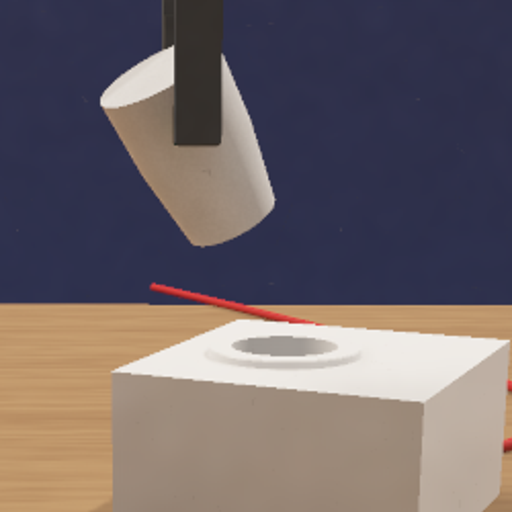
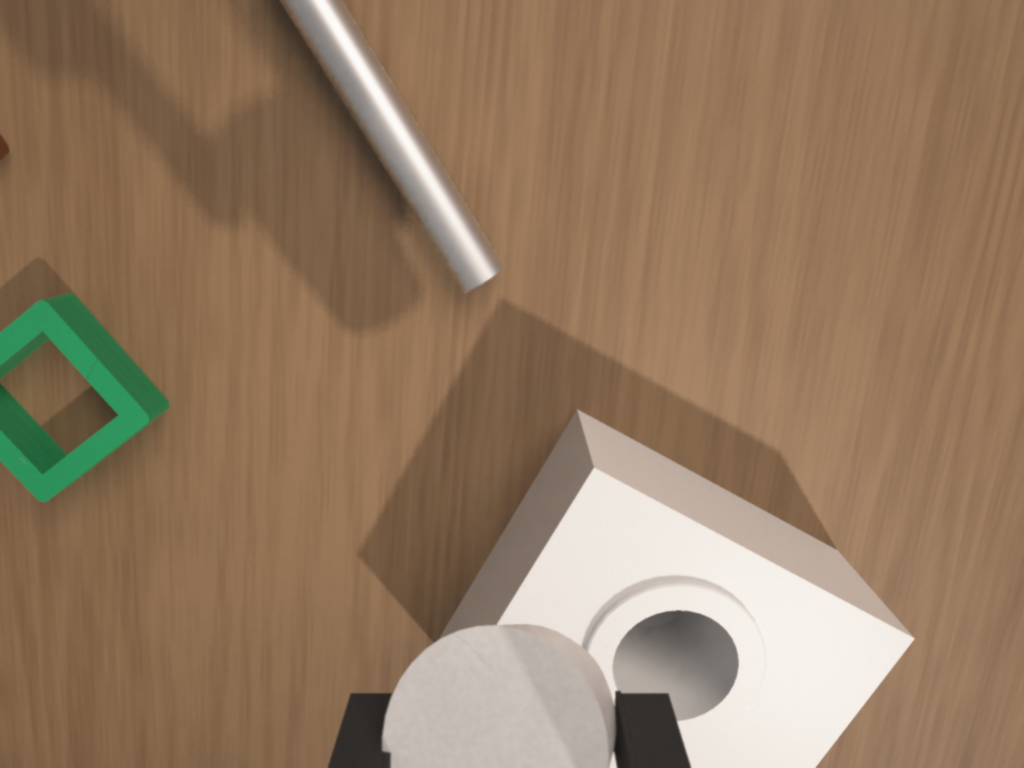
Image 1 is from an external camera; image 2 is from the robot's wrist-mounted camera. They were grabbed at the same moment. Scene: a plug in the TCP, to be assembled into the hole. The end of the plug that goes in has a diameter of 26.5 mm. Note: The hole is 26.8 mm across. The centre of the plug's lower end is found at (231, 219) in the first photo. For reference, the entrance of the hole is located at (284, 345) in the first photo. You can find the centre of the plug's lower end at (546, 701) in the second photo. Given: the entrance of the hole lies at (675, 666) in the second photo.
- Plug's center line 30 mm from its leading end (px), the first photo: (173, 102)
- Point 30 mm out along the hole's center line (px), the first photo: (287, 225)
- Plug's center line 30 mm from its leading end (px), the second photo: (505, 734)
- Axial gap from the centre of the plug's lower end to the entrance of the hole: 34.8 mm
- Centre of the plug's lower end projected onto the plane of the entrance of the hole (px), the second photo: (538, 594)
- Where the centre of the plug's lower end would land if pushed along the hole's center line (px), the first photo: (229, 370)
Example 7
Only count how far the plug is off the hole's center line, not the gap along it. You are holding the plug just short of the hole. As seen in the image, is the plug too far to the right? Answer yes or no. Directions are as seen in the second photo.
No
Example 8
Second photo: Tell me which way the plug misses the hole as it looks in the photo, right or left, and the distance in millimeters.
Left, 24.7 millimeters
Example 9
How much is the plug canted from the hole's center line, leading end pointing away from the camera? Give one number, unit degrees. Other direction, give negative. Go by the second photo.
30
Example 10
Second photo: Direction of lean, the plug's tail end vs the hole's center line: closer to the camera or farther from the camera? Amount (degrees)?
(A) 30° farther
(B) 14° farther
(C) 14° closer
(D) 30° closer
D
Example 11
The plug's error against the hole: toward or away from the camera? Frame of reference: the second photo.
Toward
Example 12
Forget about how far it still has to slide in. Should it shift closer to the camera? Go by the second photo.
No
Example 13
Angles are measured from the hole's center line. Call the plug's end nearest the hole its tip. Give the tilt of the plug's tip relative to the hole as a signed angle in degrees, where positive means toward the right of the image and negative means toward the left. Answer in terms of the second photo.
+7°
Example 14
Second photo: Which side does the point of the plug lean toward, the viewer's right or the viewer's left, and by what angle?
The viewer's right, 7°
